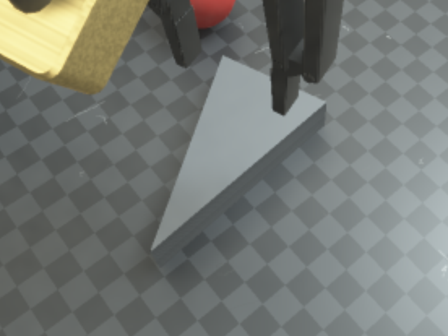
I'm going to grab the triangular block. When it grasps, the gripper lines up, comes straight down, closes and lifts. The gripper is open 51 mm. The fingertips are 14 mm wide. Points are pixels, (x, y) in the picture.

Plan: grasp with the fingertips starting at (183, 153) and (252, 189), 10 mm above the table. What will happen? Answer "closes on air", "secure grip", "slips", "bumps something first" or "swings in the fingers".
secure grip
